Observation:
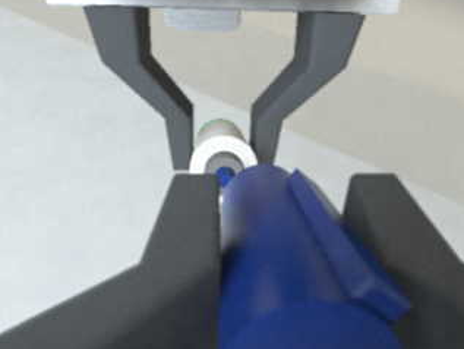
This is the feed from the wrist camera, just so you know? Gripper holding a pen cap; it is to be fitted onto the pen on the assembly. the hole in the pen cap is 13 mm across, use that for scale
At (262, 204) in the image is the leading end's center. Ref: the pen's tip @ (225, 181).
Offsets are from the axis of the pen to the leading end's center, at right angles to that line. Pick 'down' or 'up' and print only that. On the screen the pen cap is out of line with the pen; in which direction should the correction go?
down

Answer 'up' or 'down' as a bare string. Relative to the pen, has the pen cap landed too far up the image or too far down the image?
up

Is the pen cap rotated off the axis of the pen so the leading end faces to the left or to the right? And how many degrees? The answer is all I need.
1.8° right

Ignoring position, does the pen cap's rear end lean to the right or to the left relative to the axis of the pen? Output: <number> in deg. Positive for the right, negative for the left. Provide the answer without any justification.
-1.8
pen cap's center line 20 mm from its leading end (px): (272, 241)
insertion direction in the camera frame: [-0.04, -0.36, 0.93]
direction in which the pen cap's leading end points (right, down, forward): [-0.01, -0.39, 0.92]
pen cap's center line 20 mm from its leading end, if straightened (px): (277, 238)
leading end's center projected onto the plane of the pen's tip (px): (250, 175)
